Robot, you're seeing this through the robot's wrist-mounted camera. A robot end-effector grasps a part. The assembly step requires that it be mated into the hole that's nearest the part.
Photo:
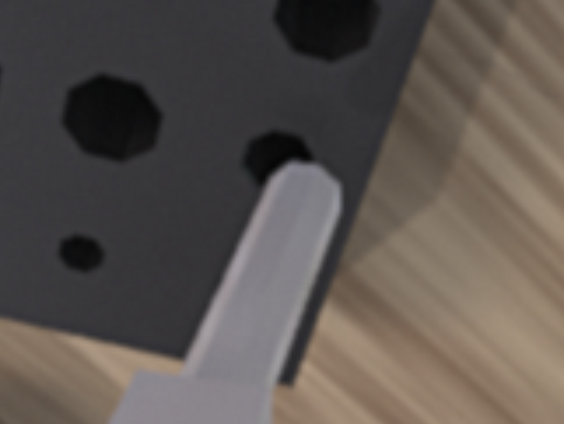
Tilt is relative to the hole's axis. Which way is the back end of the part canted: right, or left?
It's canted left.
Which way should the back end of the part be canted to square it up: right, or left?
It should be canted right.
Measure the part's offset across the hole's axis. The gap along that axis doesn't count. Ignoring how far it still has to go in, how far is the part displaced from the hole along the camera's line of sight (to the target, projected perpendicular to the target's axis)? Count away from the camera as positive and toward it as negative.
-2 mm
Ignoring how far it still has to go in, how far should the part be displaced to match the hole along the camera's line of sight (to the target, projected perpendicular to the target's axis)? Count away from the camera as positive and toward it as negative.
+2 mm
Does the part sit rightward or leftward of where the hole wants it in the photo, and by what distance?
Rightward, 4 mm
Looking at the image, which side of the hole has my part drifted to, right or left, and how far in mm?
Right, 4 mm
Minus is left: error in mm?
4 mm
